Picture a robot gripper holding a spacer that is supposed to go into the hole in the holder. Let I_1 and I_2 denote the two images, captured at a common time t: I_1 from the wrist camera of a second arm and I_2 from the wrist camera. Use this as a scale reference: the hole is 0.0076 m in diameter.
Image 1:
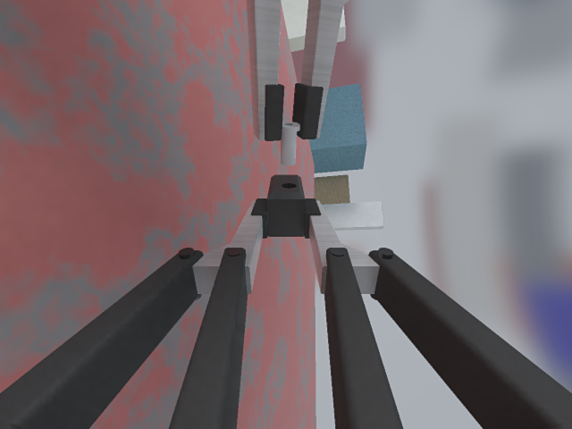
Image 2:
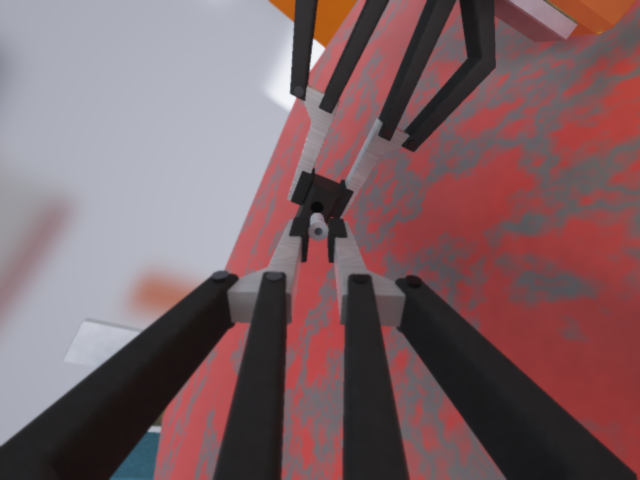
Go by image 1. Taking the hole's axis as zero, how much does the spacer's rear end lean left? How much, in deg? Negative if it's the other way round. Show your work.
Tip at [287, 162]
10 mm back along its center line: [288, 142]
If it were straight, that would be at [287, 141]
The difference has a component of 0.5 px right
At about 2.17 px/mm, that's 0.5 / 2.17 = 0.2 mm
Its rear end leans asin(0.2 / 10) = 1° that way, so its tip points left
So: -1

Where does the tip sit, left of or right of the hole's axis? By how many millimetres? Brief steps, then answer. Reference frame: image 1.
Tip at [287, 162], hole at [289, 185]
Gap along the axis ≈ 11.1 mm
Pushed straight in, it lands at [287, 184]
Its miss has a component of 1.2 px left
Scale that way ≈ 1.99 px/mm
Offset = 1.2 / 1.99 = 0.6 mm
So: 0.6 mm left

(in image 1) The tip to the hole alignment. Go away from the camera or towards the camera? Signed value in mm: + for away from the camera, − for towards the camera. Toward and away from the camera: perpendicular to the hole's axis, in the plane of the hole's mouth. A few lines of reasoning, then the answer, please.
Image 1: tip at [287, 162], hole at [289, 185]
Image 2: tip at [317, 219], hole at [317, 207]
Let g be the gap along the axis, d the offset away from image 1's camera, and s the offset to the right in image 1
s ≈ -0.6 mm
In image 1 it looks 11.0 mm out along the axis: 0.94 g + 0.33 d = 11.0
In image 2 it looks 6.1 mm out along the axis: 0.42 g + 0.84 d - 0.35 s = 6.1
Solving: g = 11.2 mm, d = 1.4 mm
So: -1.4

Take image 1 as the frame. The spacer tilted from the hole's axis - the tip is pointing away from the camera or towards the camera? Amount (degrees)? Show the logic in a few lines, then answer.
If it were straight, the spacer would be seen about 76° from end-on
It's seen about 68° from end-on
Its rear end leans 76 - 68 = 8° towards the camera, so its tip points away from the camera
So: 8 degrees away
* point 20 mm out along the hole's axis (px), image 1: [289, 144]
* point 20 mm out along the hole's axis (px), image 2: [317, 224]
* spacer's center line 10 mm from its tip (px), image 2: [317, 225]
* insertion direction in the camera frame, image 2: [-0.01, -0.53, 0.85]
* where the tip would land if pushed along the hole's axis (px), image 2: [317, 210]

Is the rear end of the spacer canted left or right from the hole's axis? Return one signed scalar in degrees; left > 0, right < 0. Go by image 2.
-2

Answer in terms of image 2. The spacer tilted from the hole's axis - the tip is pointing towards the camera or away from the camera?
away

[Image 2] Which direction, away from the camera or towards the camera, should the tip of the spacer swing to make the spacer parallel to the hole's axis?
towards
